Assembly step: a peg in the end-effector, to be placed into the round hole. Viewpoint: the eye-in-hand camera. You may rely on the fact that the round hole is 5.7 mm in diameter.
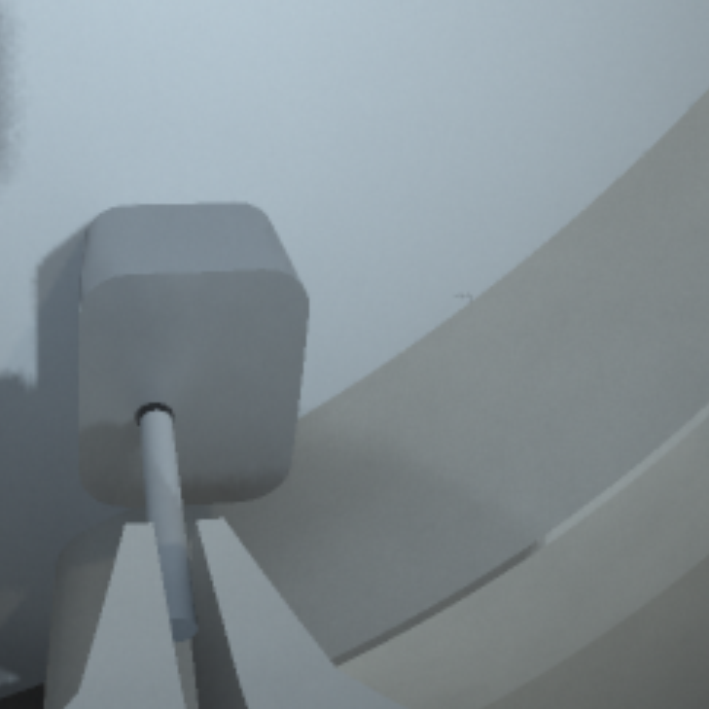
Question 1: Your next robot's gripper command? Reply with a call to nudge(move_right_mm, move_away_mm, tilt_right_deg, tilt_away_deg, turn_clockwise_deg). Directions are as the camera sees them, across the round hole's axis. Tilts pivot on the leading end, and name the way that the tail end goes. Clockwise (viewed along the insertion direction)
nudge(-0.2, 0.0, 0, 0, 0)
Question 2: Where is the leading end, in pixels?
[155, 422]
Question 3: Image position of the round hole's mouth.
[154, 418]
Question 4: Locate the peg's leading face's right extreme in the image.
[171, 420]
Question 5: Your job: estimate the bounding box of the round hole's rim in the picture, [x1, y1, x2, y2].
[135, 403, 173, 432]
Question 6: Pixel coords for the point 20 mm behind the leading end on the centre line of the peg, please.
[164, 508]
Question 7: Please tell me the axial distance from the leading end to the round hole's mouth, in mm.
1.3
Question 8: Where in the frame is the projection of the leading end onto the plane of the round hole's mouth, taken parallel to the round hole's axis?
[155, 417]
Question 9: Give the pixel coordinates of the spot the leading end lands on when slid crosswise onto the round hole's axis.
[154, 422]
